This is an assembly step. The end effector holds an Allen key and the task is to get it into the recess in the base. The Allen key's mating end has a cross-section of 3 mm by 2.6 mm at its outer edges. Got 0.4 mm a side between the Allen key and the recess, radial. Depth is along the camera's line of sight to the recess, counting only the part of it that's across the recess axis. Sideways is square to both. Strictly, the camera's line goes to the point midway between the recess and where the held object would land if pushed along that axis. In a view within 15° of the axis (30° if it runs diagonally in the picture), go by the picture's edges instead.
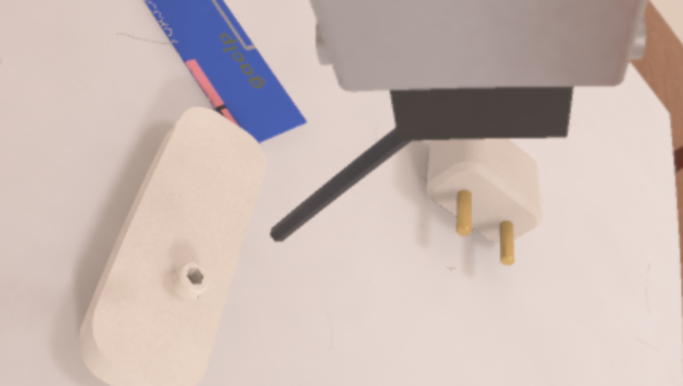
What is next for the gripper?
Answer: Roll the Allen key 3 deg clockwise, as seen from its rear end. Move the Allen key 4.1 mm up in the image and 1.8 mm closer to the camera. Then guide it straight in.
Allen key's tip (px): [275, 235]
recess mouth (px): [195, 276]
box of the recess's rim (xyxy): [186, 268, 203, 284]
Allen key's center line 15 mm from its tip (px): [329, 192]
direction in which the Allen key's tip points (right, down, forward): [-0.73, 0.41, 0.56]
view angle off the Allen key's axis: 45 deg
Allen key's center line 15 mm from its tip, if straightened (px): [328, 192]
